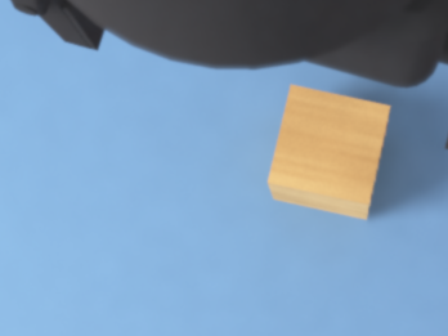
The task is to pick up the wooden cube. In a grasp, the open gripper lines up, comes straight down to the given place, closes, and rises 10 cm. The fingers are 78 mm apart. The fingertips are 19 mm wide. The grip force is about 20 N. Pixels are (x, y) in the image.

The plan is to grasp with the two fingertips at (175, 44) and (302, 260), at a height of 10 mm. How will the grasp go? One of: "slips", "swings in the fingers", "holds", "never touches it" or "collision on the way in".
slips
